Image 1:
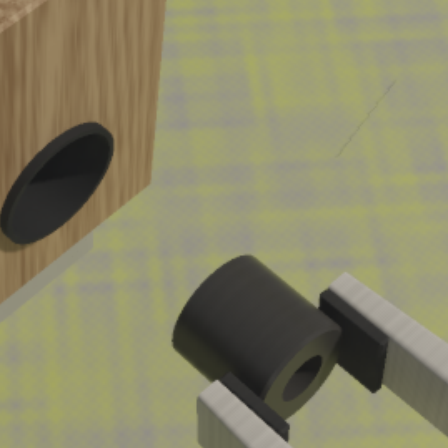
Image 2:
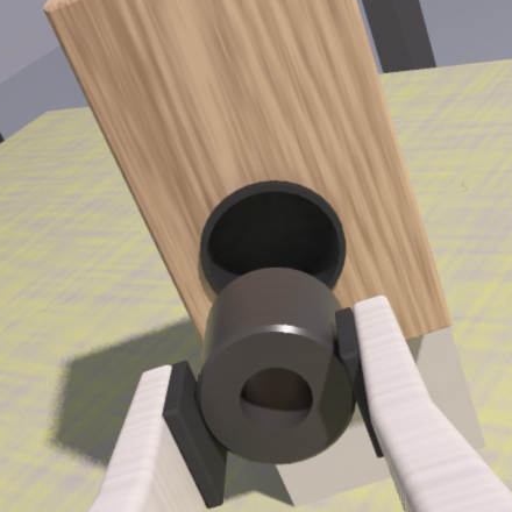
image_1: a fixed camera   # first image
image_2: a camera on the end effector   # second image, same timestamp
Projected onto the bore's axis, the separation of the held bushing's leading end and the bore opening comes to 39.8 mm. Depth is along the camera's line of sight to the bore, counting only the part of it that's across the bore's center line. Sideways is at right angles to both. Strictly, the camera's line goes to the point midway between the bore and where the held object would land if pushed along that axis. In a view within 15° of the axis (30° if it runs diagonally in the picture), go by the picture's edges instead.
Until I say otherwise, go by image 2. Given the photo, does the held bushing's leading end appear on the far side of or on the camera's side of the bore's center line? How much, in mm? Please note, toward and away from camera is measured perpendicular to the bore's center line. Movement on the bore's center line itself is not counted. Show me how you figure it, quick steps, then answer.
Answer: Image 2: leading end at [276, 333], bore at [273, 253]
Image 1: leading end at [216, 304], bore at [61, 187]
Let g be the gap along the axis, d the offset away from image 2's camera, and s the offset to the right in image 2
s ≈ -1.4 mm
In image 2 it looks 12.1 mm out along the axis: 0.44 g + 0.9 d + 0.01 s = 12.1
In image 1 it looks 34.1 mm out along the axis: 0.91 g + 0.32 d + 0.24 s = 34.1
Solving: g = 40.0 mm, d = -6.1 mm
=> 6.1 mm to the camera's side
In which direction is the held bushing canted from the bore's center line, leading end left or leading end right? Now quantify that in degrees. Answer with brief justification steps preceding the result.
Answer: Leading end at [276, 333]
20 mm back along its center line: [276, 397]
If it were straight, that would be at [286, 408]
The difference has a component of 8.6 px left
At about 7.4 px/mm, that's 8.6 / 7.4 = 1.2 mm
Its tail end leans asin(1.2 / 20) = 3° that way, so its leading end points right
=> 3° right
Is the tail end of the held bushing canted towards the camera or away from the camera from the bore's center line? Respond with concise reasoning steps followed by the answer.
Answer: Leading end at [276, 333]
20 mm back along its center line: [276, 397]
If it were straight, that would be at [286, 408]
The difference has a component of 11.7 px towards the camera
At about 6.06 px/mm, that's 11.7 / 6.06 = 1.9 mm
Its tail end leans asin(1.9 / 20) = 5° that way, so its leading end points away from the camera
=> towards
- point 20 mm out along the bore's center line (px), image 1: [135, 252]
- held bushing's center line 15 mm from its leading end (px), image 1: [278, 357]
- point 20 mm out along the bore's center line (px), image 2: [281, 304]
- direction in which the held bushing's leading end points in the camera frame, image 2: [0.00, -0.47, 0.88]
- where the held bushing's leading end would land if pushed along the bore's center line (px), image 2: [262, 225]
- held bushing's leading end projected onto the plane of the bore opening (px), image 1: [61, 168]
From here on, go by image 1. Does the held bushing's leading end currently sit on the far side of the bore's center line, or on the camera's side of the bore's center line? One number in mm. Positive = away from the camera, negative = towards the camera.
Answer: -5.8
